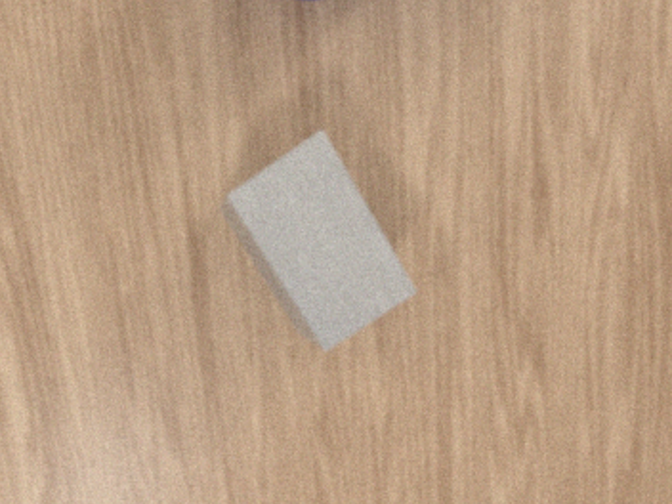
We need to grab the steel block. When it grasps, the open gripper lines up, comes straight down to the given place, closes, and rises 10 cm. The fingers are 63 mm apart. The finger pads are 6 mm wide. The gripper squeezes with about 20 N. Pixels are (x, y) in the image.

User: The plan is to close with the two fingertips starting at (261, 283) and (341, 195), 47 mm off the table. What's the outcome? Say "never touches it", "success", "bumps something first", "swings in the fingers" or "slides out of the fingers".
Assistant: bumps something first
